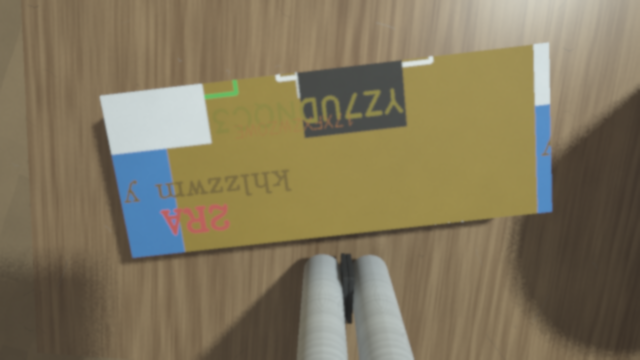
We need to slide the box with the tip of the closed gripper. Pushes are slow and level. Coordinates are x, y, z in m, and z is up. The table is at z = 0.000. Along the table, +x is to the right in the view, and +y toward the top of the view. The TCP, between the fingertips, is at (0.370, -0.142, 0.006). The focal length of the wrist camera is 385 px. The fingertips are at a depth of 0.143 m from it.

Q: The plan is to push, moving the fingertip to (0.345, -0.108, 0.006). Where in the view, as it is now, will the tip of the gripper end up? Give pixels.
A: (277, 184)

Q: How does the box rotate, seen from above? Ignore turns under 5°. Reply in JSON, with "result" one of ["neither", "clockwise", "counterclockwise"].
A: {"result": "clockwise"}

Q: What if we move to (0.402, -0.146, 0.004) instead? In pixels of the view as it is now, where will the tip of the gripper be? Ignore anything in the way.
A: (429, 281)

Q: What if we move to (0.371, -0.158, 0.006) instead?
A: (348, 312)

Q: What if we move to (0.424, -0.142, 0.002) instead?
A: (485, 270)

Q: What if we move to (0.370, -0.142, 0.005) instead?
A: (344, 272)

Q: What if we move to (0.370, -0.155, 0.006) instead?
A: (344, 307)
